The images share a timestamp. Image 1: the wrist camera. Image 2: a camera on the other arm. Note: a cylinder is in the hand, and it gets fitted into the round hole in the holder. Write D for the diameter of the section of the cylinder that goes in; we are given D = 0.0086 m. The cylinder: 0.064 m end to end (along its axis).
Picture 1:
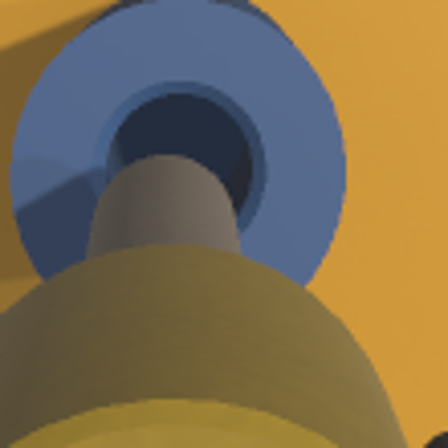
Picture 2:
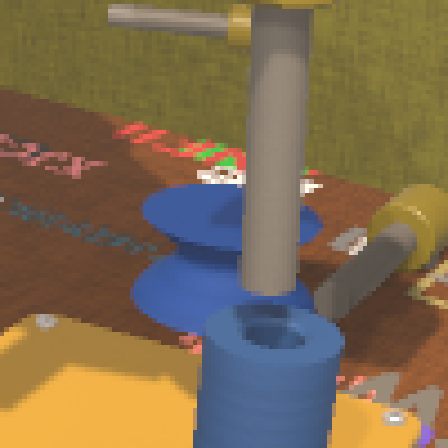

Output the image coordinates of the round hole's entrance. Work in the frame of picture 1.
[179, 171]
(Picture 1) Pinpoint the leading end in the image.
[163, 229]
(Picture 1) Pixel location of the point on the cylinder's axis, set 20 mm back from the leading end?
[164, 315]
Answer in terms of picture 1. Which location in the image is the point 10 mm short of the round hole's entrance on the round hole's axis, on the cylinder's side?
[177, 193]
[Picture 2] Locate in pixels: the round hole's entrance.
[274, 332]
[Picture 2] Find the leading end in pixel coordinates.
[267, 283]
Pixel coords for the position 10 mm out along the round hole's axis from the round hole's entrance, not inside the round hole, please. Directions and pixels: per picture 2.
[281, 273]
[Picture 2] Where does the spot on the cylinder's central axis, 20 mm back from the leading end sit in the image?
[275, 159]
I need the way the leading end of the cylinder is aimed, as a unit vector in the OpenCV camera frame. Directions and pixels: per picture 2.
[0.01, 0.89, 0.45]
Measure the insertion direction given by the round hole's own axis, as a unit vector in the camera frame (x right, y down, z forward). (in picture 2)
[-0.04, 0.89, 0.46]
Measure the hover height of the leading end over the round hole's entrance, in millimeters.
7.3
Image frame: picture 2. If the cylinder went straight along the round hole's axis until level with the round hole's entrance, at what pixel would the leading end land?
[262, 326]
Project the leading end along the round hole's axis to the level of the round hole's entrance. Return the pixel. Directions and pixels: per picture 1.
[165, 210]
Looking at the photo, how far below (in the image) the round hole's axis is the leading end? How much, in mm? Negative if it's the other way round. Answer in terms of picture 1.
2.4
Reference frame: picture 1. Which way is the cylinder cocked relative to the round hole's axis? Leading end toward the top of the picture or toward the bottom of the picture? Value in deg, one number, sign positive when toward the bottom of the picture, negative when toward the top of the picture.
-3
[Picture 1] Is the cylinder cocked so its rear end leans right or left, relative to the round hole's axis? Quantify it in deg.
1° right
